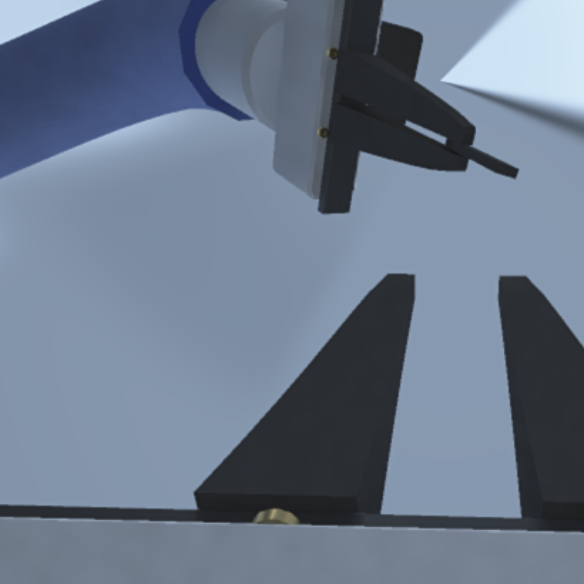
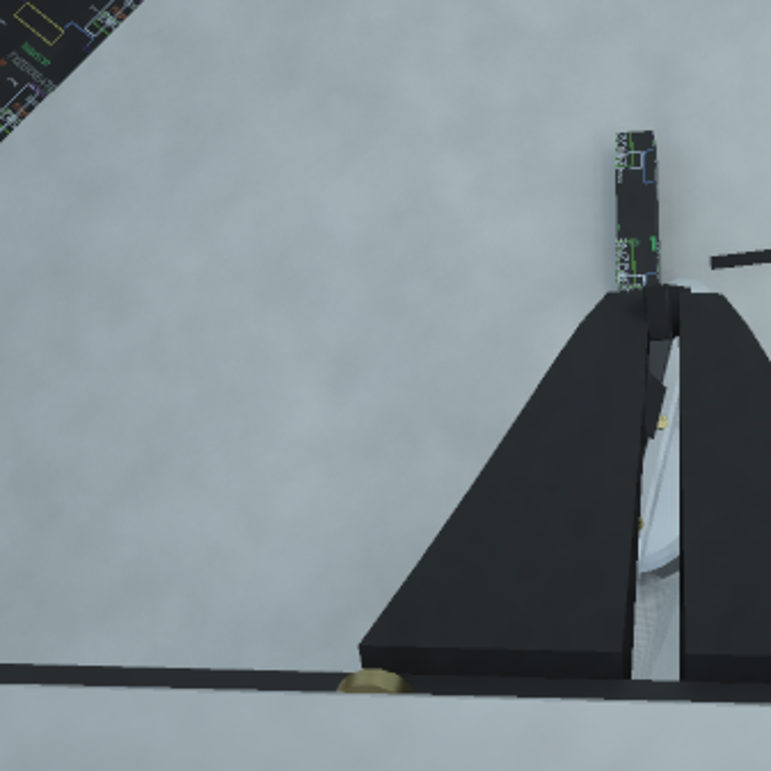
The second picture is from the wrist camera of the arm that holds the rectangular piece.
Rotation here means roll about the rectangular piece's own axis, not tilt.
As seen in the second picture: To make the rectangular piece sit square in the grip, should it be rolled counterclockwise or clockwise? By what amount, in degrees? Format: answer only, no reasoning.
Clockwise, 7°
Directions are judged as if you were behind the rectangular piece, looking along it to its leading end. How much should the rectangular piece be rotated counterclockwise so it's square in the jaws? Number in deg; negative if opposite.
-7
